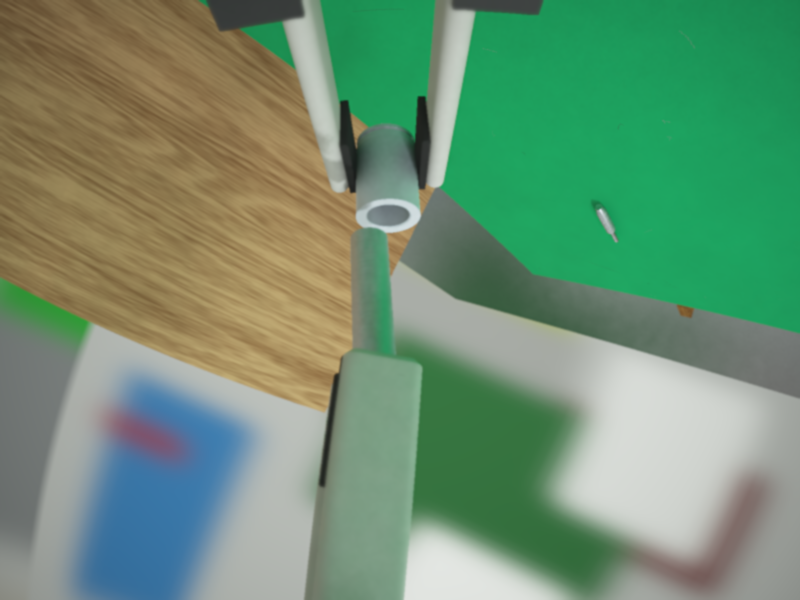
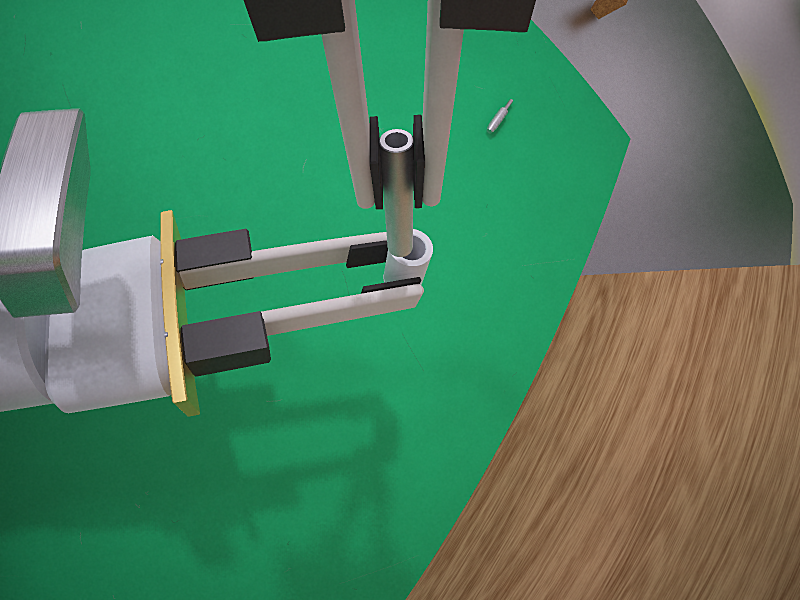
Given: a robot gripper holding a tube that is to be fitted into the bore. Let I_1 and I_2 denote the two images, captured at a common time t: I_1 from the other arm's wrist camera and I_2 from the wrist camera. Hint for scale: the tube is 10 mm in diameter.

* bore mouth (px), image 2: (411, 246)
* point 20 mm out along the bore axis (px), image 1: (390, 278)
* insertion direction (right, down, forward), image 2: [-0.12, 0.43, 0.90]

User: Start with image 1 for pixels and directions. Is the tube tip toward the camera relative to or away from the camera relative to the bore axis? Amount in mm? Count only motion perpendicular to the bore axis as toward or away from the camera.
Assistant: toward, 7.9 mm

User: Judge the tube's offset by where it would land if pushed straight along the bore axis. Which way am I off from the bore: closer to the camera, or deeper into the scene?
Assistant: Closer to the camera.
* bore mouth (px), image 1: (388, 216)
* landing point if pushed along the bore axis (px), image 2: (397, 260)
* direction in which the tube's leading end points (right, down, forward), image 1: [-0.07, -0.88, 0.46]
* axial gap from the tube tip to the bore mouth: 11.4 mm
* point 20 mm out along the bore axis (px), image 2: (418, 219)
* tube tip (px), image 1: (369, 238)
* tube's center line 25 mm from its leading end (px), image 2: (398, 208)

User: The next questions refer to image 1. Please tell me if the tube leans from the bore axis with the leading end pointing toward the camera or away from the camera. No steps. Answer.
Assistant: away
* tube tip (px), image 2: (400, 246)

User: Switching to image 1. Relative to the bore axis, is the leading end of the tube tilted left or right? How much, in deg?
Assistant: left, 1 deg
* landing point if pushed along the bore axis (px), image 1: (368, 202)
